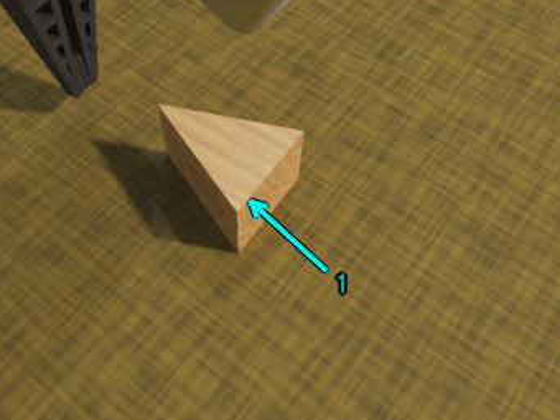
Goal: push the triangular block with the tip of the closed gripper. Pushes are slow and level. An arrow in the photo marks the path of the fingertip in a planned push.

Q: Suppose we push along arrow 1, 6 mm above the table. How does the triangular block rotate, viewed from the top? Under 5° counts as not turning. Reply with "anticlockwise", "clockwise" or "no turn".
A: no turn
